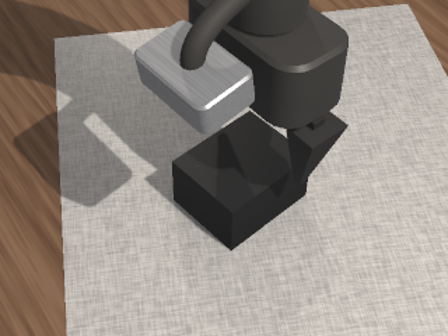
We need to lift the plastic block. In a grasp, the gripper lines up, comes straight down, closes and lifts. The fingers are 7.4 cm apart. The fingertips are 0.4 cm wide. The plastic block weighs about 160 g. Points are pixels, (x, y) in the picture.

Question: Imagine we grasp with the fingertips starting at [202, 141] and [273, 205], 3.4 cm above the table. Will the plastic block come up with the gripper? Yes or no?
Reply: Yes
